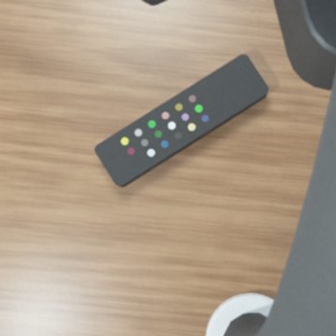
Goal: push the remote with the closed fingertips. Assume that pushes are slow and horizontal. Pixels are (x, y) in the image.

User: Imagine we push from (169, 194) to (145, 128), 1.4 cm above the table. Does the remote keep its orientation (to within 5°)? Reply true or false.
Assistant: false
